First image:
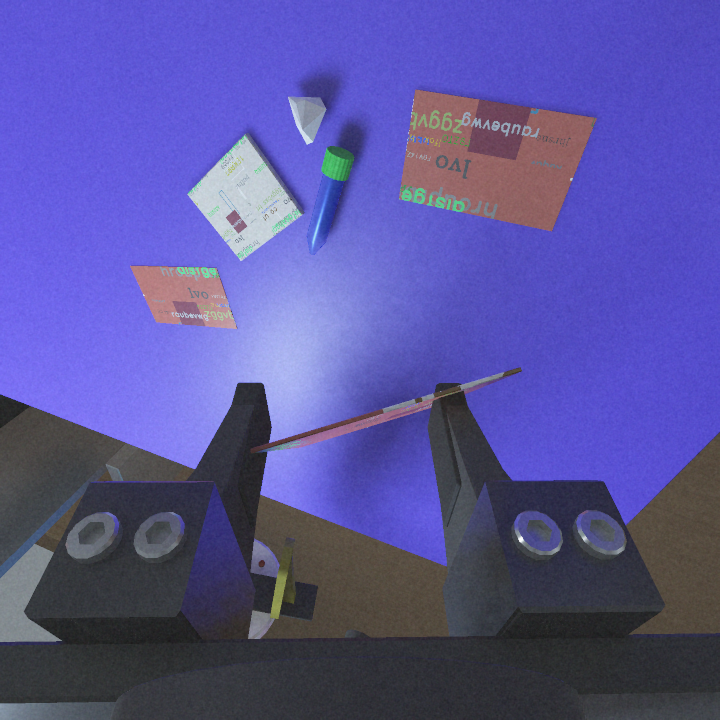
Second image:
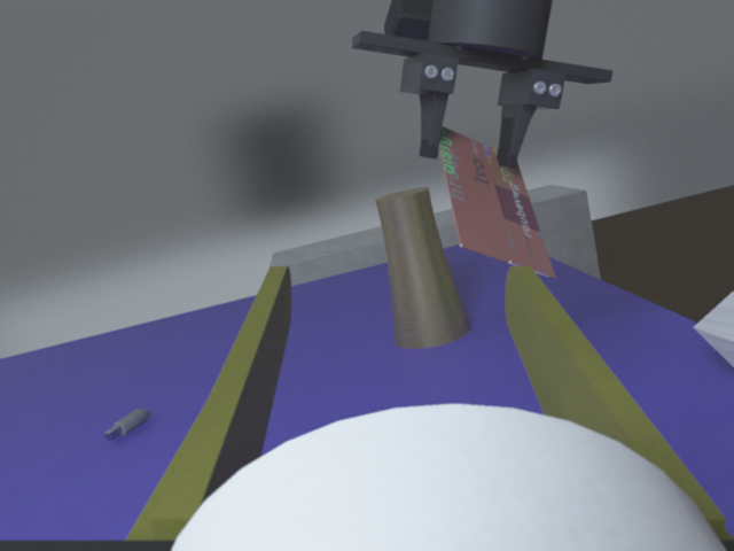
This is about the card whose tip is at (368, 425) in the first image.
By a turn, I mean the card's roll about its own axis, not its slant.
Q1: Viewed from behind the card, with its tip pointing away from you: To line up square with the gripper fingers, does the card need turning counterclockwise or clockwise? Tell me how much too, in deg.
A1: Clockwise, 17 degrees
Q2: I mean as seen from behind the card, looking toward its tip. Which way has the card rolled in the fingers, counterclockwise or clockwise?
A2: Counterclockwise
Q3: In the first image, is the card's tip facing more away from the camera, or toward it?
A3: Away
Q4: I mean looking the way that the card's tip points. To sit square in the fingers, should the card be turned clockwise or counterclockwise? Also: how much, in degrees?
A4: Clockwise, 17 degrees
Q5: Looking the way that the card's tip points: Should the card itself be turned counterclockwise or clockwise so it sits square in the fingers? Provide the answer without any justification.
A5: Clockwise
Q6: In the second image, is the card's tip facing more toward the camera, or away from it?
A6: Toward
